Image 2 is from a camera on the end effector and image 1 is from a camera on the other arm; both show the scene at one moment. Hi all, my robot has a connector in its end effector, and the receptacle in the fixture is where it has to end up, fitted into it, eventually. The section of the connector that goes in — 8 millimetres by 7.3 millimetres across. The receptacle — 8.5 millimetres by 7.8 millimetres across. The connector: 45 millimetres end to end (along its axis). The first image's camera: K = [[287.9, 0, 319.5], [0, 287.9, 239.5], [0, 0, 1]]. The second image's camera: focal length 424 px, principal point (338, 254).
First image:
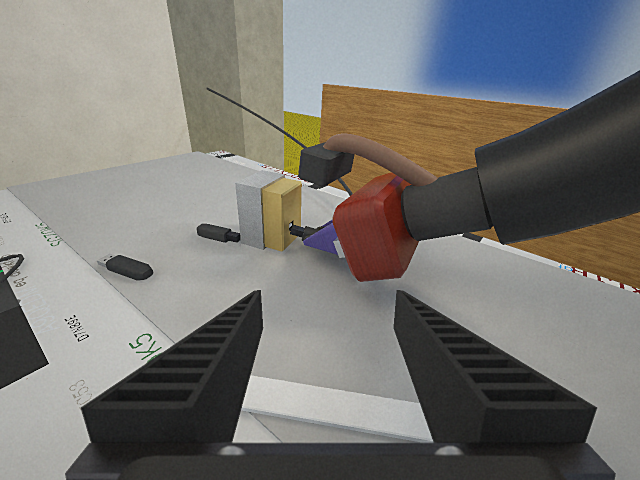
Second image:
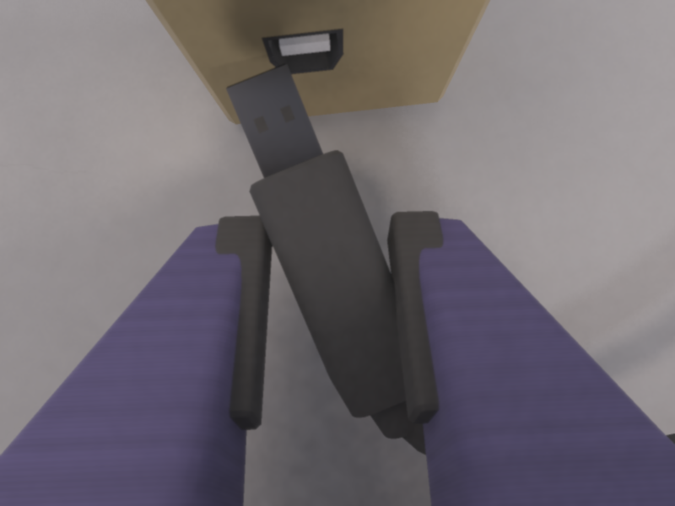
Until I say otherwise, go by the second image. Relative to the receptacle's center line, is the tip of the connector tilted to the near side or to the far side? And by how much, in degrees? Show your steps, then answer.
If it were straight, the connector would be seen about 62° from end-on
It's seen about 73° from end-on
Its back end leans 73 - 62 = 11° to the far side, so its tip points to the near side
Answer: 11° to the near side
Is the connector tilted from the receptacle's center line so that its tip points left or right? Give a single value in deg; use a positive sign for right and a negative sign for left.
-17
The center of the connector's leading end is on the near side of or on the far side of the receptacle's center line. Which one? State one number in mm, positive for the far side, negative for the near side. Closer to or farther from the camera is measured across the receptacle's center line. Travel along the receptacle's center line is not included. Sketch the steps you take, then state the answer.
The second image: tip at (259, 83), receptacle at (305, 54)
The first image: tip at (291, 229), receptacle at (291, 226)
Let g be the gap along the axis, d the offset away from the second image's camera, and s the offset to the right in the second image
s ≈ -6.4 mm
In the second image it looks 2.9 mm out along the axis: 0.86 g + 0.51 d + 0.03 s = 2.9
In the first image it looks 3.2 mm across the axis (down is positive): 0.9 d - 0.43 s = 3.2
Solving: g = 3.3 mm, d = 0.5 mm
Answer: 0.5
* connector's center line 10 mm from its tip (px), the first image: (301, 232)
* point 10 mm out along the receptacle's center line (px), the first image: (300, 228)
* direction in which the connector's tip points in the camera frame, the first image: [-0.96, -0.28, -0.04]
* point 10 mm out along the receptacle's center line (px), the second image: (313, 127)
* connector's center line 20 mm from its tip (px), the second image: (318, 226)
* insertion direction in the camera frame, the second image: [-0.10, -0.99, 0.09]
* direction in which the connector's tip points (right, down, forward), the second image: [-0.38, -0.92, -0.11]
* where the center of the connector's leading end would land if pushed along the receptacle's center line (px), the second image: (257, 59)
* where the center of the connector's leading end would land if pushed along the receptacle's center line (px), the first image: (288, 228)
